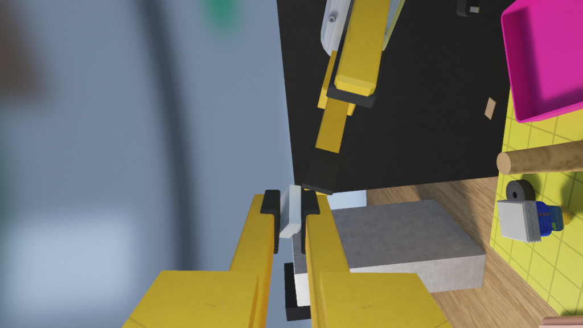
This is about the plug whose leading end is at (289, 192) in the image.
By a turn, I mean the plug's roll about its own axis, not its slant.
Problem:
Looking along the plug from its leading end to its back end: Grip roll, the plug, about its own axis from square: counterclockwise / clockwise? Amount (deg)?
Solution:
17° counterclockwise
